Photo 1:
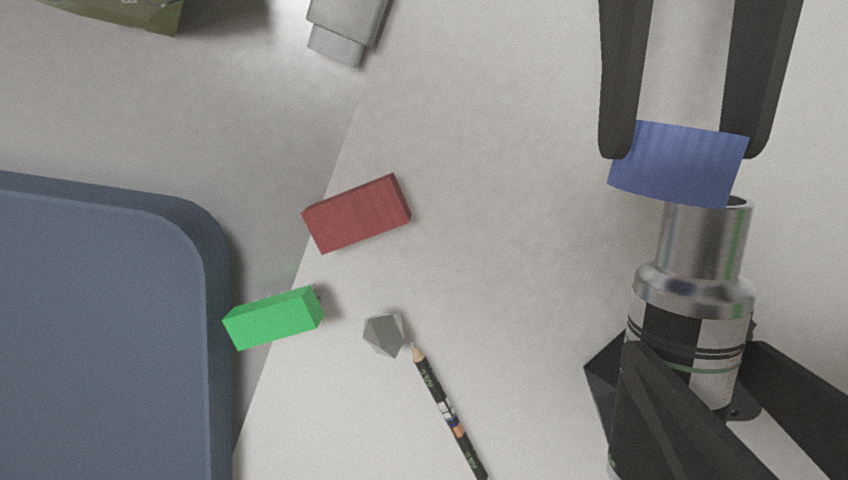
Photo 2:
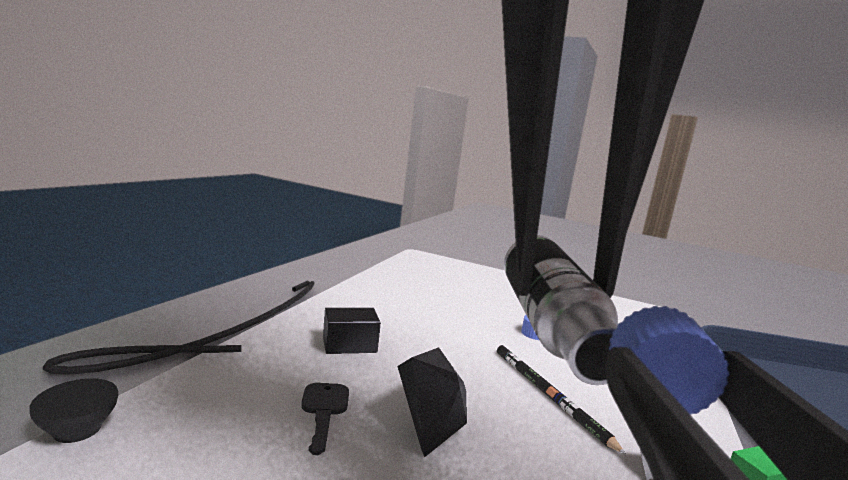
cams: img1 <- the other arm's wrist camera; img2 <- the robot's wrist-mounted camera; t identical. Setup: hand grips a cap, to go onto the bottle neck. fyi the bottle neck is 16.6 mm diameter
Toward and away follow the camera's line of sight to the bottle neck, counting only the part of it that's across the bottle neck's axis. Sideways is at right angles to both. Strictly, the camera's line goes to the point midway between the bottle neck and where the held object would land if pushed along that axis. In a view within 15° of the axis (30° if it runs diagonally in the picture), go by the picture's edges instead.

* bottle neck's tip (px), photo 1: [709, 198]
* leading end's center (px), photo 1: [663, 194]
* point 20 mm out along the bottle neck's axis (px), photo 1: [728, 99]
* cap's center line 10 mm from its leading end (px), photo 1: [678, 144]
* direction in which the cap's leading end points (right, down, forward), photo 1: [-0.15, 0.95, 0.29]
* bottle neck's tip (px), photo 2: [601, 357]
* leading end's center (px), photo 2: [655, 346]
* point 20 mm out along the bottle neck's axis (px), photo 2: [636, 405]
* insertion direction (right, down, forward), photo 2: [-0.01, -0.27, 0.96]
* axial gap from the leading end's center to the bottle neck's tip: 2 mm
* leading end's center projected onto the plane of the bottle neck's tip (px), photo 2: [652, 342]
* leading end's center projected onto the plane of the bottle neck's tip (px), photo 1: [661, 203]

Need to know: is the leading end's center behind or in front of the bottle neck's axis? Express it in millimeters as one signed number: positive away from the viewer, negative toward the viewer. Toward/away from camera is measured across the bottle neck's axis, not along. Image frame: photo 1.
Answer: -10

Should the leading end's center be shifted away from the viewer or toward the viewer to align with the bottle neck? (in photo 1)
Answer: away

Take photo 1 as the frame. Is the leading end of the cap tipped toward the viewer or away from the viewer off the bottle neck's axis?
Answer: toward

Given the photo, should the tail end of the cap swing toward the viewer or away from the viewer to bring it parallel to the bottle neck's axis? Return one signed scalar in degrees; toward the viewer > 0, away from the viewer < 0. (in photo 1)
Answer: +6

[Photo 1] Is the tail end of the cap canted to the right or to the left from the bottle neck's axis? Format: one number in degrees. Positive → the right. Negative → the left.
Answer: +7
